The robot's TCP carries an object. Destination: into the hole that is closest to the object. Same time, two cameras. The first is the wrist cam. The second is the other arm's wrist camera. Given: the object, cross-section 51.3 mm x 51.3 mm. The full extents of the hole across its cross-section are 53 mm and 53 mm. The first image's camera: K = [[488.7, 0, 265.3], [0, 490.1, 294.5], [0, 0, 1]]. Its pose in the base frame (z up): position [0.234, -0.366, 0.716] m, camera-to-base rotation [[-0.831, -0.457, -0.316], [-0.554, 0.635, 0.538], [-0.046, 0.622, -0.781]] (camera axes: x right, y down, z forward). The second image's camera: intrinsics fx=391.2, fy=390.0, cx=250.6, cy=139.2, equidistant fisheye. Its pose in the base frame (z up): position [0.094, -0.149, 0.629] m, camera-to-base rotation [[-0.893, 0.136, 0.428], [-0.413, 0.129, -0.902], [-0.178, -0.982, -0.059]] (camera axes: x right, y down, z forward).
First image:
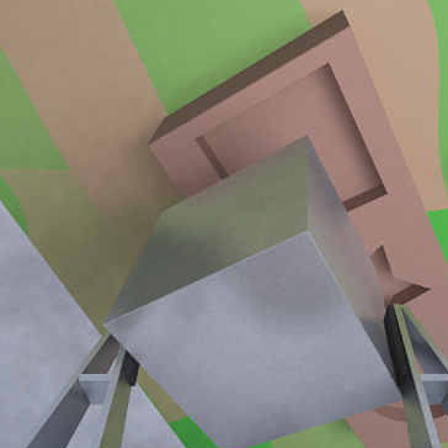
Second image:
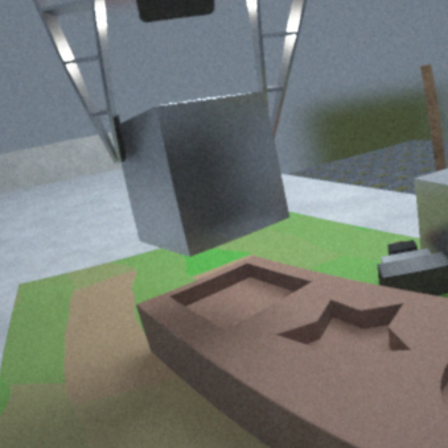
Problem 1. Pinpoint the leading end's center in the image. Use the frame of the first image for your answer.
(272, 241)
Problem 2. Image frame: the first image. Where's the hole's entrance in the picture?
(293, 167)
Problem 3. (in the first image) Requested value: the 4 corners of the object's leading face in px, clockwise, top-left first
(162, 211), (307, 134), (376, 270), (245, 324)
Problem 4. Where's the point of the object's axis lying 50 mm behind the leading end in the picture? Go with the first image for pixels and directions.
(260, 344)
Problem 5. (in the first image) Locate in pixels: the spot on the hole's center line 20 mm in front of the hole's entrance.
(293, 191)
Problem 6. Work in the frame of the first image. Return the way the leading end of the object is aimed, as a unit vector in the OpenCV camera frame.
[0.07, -0.59, 0.81]
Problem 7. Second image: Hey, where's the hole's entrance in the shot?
(238, 290)
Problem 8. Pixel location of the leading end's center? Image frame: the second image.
(211, 231)
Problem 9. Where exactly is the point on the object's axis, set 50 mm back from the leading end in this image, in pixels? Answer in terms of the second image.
(187, 123)
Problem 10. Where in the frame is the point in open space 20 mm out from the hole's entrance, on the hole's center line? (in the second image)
(230, 255)
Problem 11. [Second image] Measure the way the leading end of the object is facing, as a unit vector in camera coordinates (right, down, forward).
[0.21, 0.98, 0.02]
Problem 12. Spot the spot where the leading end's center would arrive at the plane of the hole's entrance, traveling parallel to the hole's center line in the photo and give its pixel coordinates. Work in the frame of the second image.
(226, 301)
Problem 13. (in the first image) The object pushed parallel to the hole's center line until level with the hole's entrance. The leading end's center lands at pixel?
(275, 190)
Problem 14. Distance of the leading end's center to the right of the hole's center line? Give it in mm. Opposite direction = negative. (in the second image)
-6.5
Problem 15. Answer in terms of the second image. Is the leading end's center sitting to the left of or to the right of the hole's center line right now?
Left
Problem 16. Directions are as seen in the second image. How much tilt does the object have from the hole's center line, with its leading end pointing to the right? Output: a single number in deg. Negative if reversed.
+1.2
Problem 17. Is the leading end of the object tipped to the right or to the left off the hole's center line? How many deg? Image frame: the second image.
Right, 1.2°
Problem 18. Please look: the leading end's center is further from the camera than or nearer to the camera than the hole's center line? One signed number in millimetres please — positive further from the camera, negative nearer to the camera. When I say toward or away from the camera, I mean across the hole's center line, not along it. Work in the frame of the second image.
-9.6
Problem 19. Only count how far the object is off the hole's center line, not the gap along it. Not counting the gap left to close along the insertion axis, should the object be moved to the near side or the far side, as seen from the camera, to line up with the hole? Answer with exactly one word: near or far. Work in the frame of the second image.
far
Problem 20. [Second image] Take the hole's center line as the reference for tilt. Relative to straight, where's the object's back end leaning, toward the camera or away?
It's leaning away from the camera.
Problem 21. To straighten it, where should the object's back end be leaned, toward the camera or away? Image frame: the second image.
It should be leaned toward the camera.
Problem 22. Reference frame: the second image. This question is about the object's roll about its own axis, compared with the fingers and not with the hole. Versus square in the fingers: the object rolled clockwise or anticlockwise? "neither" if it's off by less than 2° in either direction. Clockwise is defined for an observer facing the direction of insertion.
Anticlockwise
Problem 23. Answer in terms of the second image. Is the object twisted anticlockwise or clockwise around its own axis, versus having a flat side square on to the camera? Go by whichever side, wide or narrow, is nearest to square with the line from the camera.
Anticlockwise
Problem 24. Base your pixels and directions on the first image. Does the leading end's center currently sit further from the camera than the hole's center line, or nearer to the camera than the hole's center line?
Further
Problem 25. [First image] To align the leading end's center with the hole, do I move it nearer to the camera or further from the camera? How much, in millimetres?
Nearer, 9.6 mm
